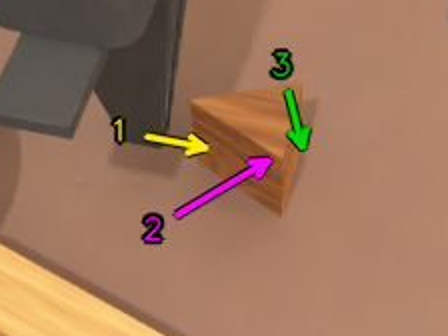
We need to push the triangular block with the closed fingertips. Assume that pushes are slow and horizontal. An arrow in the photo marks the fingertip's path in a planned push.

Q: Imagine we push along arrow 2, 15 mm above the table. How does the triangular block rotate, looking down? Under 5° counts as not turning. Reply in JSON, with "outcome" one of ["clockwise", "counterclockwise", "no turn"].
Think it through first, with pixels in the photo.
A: The push goes from (177, 214) to (267, 160).
In the photo, it goes mostly right.
The center of mass is at (259, 144). Projected to the push's height, it's at (259, 151).
The push's line passes below the center of mass.
Pushing right, below the center of mass, turns it counterclockwise.
Answer: {"outcome": "counterclockwise"}
